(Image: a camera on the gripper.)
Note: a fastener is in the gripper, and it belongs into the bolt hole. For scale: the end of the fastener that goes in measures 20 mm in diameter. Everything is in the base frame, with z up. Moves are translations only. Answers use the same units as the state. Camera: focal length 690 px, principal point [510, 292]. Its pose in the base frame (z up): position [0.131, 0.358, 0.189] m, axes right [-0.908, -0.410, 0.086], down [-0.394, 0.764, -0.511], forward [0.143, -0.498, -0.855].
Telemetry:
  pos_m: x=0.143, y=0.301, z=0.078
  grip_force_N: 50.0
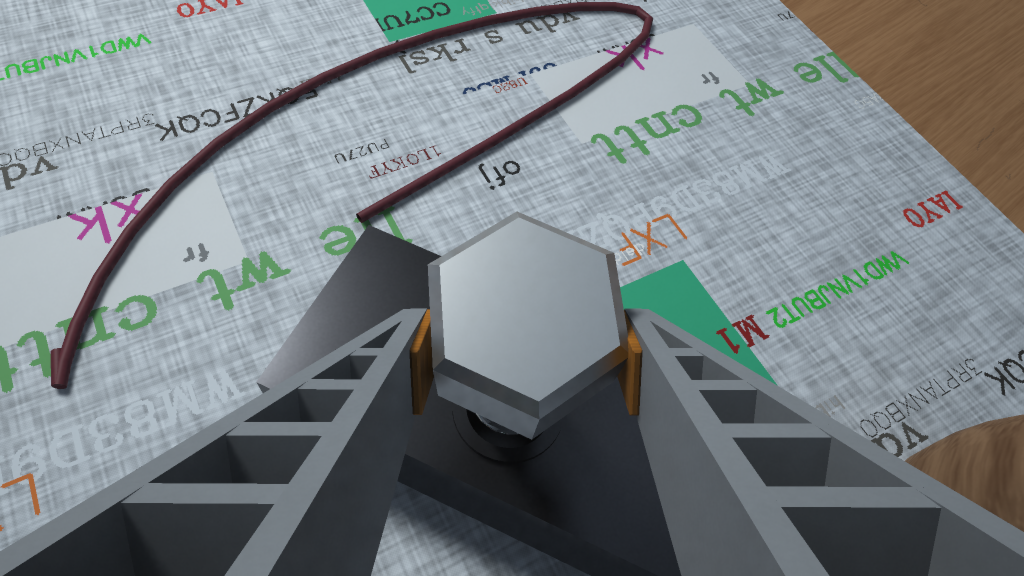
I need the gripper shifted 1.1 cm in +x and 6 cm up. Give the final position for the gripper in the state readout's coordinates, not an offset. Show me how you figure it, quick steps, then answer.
Now at x=0.143, y=0.301, z=0.078
Move by x=0.011, y=0.000, z=0.060
x: 0.143 + 0.011 = 0.154
y: 0.301 + 0.000 = 0.301
z: 0.078 + 0.060 = 0.138
Answer: x=0.154, y=0.301, z=0.138

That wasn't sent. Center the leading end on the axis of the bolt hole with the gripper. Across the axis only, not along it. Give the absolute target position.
x=0.143, y=0.301, z=0.078
